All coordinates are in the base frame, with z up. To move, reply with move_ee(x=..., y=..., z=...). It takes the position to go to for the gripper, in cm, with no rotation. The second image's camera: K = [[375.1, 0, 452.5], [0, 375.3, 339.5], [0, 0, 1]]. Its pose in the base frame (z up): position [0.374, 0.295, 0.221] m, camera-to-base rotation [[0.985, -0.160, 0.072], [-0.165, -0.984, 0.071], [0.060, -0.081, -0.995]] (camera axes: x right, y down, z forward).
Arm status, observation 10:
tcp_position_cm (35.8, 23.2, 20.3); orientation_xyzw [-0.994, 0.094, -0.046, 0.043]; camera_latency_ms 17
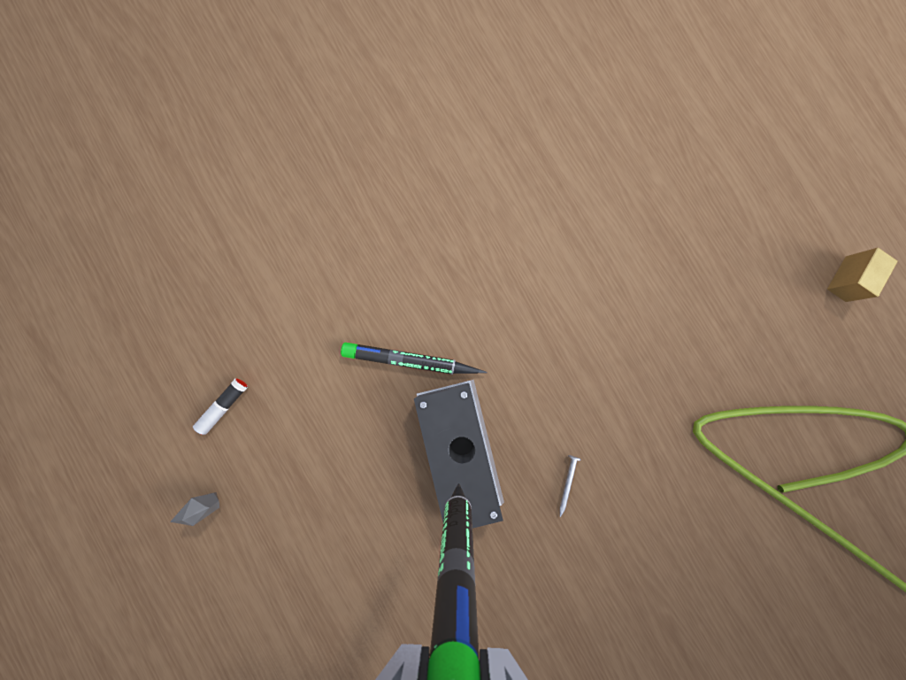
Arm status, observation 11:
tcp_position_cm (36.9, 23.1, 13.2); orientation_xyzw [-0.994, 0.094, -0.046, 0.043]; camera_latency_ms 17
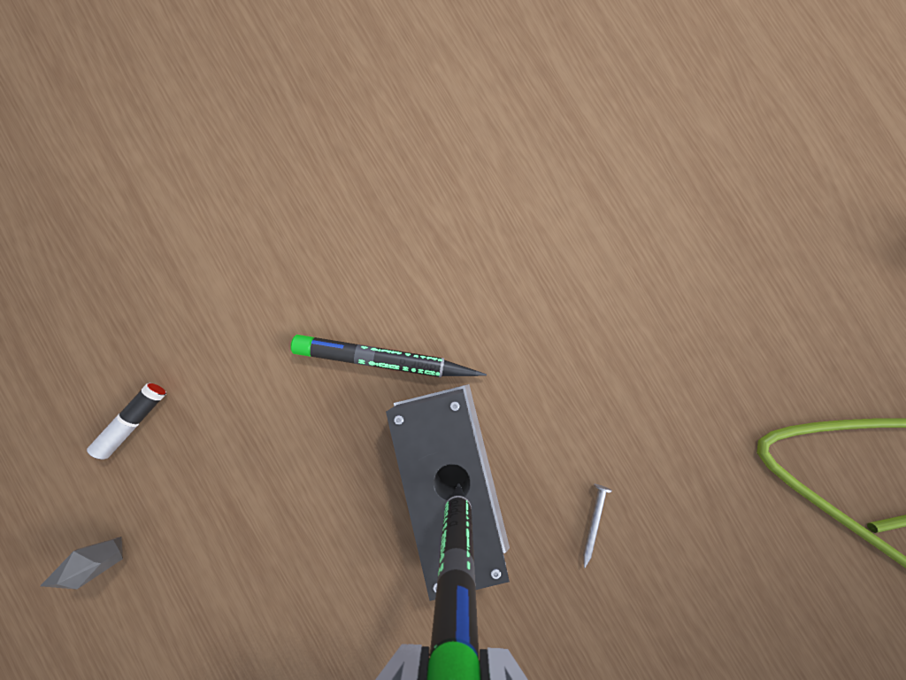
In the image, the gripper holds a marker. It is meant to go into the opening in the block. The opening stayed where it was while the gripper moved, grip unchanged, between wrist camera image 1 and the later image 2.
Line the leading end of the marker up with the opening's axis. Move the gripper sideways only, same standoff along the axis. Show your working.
Now at (36.9, 23.1, 13.2)
Move by (-0.3, 0.1, 0.0)
x: 36.9 - 0.3 = 36.6
y: 23.1 + 0.1 = 23.2
z: 13.2 + 0.0 = 13.2
Answer: move_ee(x=36.6, y=23.2, z=13.2)
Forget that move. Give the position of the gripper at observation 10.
(35.8, 23.2, 20.3)
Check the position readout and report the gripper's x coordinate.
36.9
